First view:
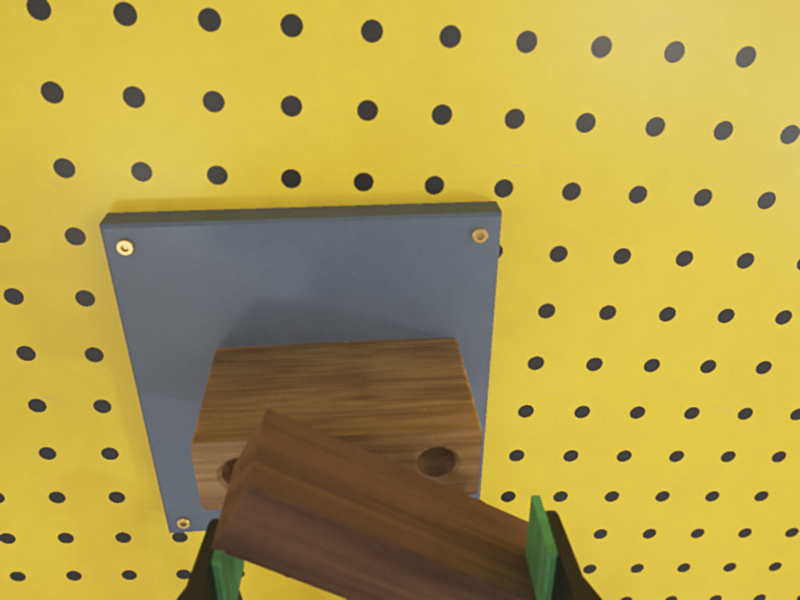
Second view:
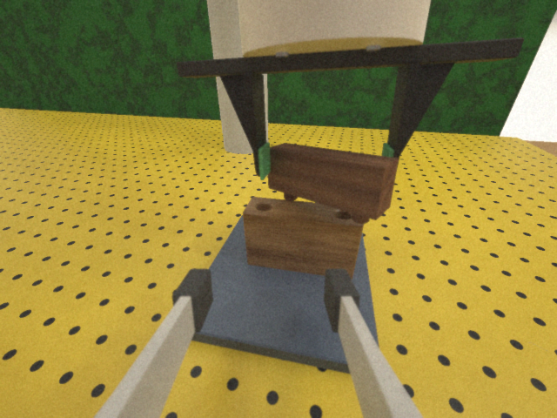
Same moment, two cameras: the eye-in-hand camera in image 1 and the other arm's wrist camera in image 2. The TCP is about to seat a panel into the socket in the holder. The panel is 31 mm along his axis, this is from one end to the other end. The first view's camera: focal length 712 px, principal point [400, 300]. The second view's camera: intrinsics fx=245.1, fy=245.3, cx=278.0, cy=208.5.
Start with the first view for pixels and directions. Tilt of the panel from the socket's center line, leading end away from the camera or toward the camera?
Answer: Away
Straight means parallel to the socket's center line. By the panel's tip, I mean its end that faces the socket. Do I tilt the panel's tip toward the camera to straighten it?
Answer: Yes.
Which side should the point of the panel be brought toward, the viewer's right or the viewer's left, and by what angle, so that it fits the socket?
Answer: The viewer's left, 2.7°
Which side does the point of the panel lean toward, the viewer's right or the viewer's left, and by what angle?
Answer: The viewer's right, 2.7°
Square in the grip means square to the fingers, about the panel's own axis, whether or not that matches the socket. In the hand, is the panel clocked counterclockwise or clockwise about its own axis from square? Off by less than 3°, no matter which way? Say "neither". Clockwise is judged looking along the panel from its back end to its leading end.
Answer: Clockwise
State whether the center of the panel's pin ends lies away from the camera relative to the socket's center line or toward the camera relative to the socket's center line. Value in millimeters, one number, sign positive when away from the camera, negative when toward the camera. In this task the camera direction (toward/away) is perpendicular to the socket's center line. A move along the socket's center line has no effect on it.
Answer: 0
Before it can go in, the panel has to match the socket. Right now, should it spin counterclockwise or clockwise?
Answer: counterclockwise
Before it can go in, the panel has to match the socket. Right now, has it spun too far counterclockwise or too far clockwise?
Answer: clockwise
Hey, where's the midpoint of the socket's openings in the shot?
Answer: [340, 470]
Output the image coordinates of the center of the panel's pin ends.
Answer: [387, 473]
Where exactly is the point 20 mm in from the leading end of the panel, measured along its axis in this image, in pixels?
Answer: [389, 538]
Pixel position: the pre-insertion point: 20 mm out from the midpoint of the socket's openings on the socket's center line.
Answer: [340, 538]
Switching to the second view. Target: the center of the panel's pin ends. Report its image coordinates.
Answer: [322, 208]
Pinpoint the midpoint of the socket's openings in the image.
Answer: [302, 210]
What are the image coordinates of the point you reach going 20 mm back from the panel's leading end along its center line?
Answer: [323, 173]
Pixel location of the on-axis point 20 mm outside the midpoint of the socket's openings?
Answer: [304, 177]
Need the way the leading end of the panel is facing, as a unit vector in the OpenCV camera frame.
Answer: [0.04, 0.90, 0.44]
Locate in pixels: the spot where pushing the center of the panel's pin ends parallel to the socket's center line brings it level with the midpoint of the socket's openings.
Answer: [321, 211]
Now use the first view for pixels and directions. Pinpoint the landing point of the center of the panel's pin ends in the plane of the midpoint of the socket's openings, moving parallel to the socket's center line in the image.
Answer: [387, 467]
